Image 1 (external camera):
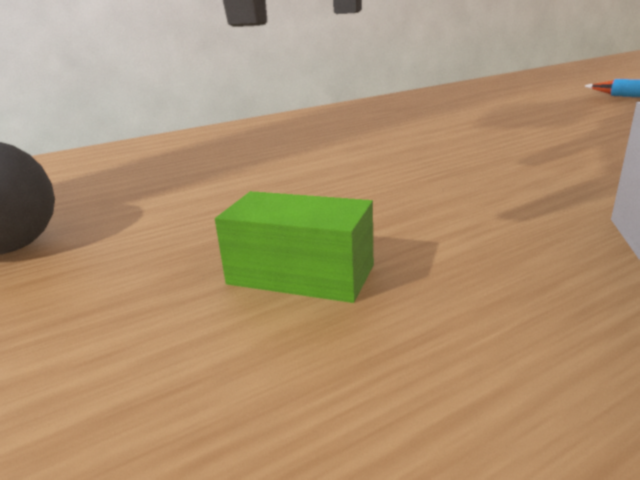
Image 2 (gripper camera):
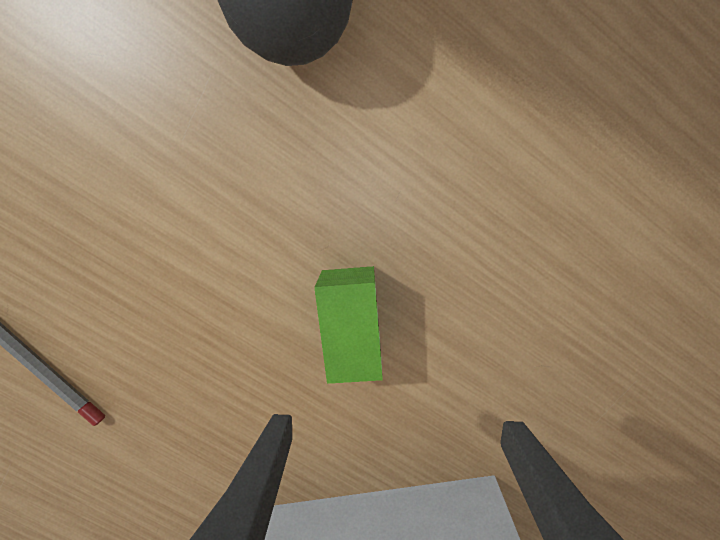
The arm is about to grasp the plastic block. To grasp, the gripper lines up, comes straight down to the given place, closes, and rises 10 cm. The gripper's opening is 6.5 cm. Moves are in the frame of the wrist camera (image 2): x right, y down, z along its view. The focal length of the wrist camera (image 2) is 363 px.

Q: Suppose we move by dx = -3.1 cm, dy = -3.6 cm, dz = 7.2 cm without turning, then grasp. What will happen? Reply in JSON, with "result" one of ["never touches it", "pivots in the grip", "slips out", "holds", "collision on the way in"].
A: {"result": "holds"}

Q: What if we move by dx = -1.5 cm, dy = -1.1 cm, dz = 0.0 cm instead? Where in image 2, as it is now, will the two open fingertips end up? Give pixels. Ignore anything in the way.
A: (245, 390) and (454, 396)

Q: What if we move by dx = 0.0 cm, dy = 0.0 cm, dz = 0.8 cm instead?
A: (296, 416) and (492, 421)

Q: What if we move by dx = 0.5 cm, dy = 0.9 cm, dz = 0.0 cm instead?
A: (309, 453) and (518, 460)
